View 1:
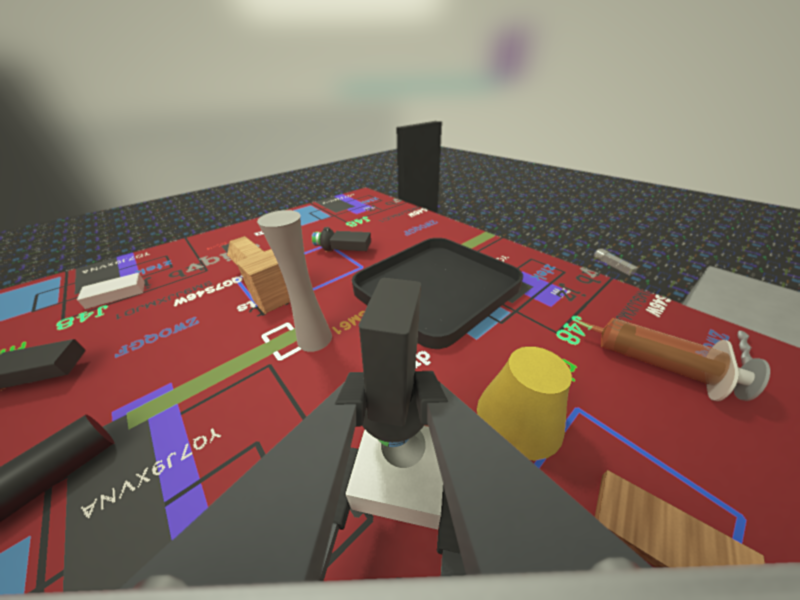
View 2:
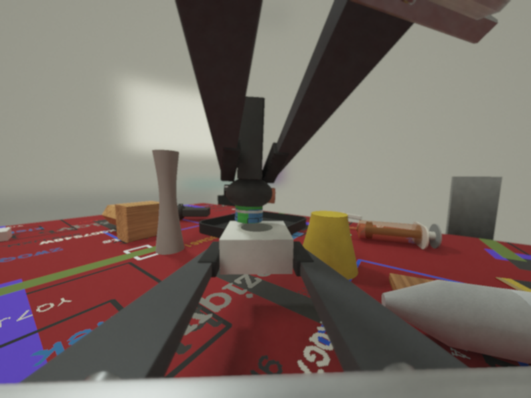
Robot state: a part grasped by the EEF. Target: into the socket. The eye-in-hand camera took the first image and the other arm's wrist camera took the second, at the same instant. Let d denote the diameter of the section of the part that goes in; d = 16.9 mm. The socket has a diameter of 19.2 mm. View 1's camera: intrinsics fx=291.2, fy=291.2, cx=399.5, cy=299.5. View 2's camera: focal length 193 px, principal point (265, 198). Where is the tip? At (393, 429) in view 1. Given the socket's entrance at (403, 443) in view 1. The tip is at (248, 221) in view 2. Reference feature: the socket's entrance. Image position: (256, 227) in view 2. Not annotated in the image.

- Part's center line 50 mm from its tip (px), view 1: (393, 347)
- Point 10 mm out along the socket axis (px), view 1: (402, 432)
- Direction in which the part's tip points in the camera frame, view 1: [-0.01, 0.81, 0.59]
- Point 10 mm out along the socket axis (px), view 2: (257, 210)
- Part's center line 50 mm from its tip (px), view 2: (251, 139)
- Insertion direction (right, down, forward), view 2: [-0.01, 0.99, 0.12]
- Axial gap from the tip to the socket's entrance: 3 mm
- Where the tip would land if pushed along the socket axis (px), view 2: (248, 225)
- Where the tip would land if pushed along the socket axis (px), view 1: (393, 432)
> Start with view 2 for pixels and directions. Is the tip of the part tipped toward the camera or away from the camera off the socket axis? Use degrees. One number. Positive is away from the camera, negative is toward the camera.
-3
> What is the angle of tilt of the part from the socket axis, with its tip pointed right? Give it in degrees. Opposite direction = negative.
-2
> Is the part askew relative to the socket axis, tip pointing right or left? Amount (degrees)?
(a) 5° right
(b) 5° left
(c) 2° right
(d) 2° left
d
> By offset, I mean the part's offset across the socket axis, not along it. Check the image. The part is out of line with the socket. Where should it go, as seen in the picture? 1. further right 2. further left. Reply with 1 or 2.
1
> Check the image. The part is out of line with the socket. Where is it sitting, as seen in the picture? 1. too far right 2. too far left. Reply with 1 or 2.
2
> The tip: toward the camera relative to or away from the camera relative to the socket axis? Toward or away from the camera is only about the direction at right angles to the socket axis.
Away
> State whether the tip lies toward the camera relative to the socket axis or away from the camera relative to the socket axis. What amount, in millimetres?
Away, 4 mm
